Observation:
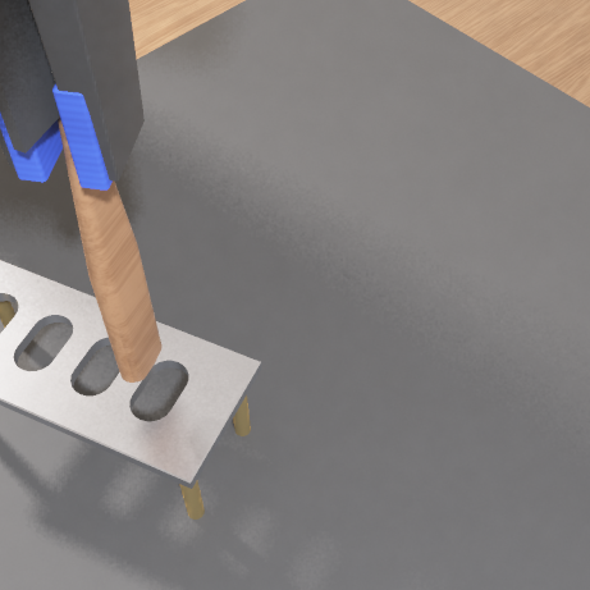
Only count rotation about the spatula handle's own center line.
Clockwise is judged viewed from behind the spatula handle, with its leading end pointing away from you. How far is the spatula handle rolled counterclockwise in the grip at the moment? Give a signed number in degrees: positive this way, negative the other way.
-15
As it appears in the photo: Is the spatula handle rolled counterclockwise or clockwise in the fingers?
clockwise
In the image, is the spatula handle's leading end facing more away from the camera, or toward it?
away
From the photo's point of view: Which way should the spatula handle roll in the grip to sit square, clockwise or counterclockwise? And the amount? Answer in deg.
counterclockwise, 15°
